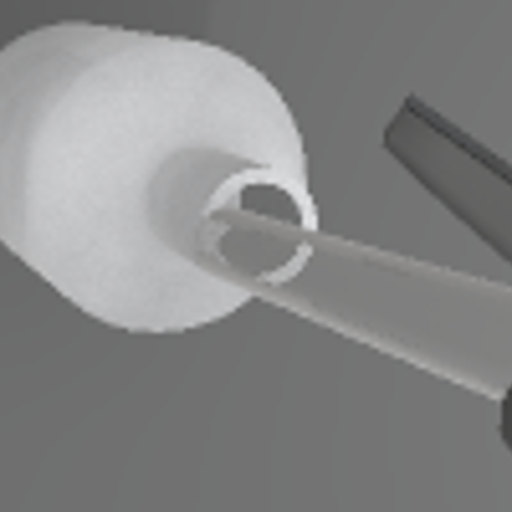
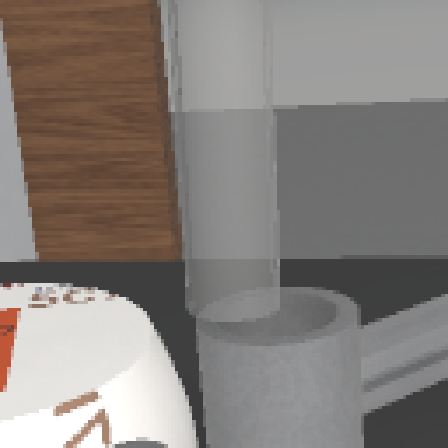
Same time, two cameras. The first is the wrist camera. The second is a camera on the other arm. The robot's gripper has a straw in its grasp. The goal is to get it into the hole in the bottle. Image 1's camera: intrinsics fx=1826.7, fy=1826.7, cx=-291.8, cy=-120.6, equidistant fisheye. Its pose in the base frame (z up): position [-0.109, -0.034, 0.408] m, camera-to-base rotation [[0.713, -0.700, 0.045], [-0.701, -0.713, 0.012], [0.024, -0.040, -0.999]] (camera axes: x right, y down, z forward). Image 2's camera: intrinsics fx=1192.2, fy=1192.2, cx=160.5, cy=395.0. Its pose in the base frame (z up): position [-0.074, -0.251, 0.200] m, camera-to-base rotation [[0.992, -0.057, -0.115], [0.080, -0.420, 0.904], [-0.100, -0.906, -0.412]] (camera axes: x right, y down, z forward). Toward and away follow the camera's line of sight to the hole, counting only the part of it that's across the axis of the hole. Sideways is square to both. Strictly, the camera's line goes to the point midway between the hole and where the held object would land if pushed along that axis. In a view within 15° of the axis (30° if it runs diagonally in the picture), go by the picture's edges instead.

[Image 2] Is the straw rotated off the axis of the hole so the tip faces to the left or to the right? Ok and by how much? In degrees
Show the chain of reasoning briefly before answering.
Tip at (234, 306)
30 mm back along its center line: (220, 36)
If it were straight, that would be at (212, 39)
The difference has a component of 7.3 px to the right
At about 9.52 px/mm, that's 7.3 / 9.52 = 0.8 mm
Its rear end leans asin(0.8 / 30) = 2° that way, so its tip points to the left
Answer: left, 2 degrees

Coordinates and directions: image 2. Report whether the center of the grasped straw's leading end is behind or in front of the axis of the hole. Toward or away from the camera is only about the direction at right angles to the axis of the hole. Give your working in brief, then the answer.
Image 2: tip at (234, 306), hole at (276, 314)
Image 1: tip at (227, 243), hole at (259, 229)
Let g be the gap along the axis, d the offset away from image 2's camera, and s the offset to the right in image 2
s ≈ -4.8 mm
In image 2 it looks 1.2 mm out along the axis: 0.93 g + 0.36 d + 0.01 s = 1.2
In image 1 it looks -3.4 mm out along the axis: 0.35 g - 0.89 d + 0.29 s = -3.4
Solving: g = 0.4 mm, d = 2.4 mm
Answer: behind

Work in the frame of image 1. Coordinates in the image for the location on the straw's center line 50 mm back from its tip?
(345, 286)

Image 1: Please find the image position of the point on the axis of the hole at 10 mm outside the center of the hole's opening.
(281, 239)

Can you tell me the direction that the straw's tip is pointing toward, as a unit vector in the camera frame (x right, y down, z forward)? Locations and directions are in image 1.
[-0.01, 0.09, 1.00]

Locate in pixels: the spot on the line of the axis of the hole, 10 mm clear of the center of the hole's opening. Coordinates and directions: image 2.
(271, 229)

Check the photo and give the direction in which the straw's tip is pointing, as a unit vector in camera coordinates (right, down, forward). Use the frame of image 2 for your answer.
[0.07, 0.92, 0.38]

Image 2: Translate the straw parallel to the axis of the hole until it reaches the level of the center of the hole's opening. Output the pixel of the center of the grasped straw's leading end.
(234, 310)

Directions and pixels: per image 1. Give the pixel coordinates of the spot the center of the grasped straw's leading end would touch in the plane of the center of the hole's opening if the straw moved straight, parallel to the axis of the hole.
(226, 242)

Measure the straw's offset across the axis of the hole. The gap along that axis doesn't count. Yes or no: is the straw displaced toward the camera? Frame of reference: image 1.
Yes
